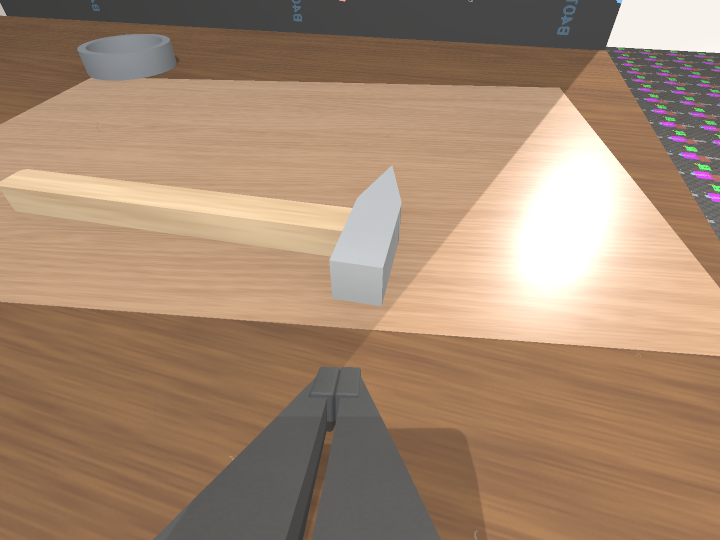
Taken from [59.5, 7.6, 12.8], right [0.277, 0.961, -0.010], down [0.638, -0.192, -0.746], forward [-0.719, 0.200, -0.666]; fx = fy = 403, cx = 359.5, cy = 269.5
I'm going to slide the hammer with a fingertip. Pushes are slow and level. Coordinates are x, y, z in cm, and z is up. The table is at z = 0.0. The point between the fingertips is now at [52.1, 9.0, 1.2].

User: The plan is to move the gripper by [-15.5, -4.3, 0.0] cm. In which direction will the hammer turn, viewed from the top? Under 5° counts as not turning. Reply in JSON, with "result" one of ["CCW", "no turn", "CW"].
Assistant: {"result": "CW"}

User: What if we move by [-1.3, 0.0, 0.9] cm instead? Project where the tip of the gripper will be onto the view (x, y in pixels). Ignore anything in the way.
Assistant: [329, 334]

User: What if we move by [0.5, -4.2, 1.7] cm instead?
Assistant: [190, 404]

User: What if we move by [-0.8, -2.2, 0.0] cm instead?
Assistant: [270, 378]
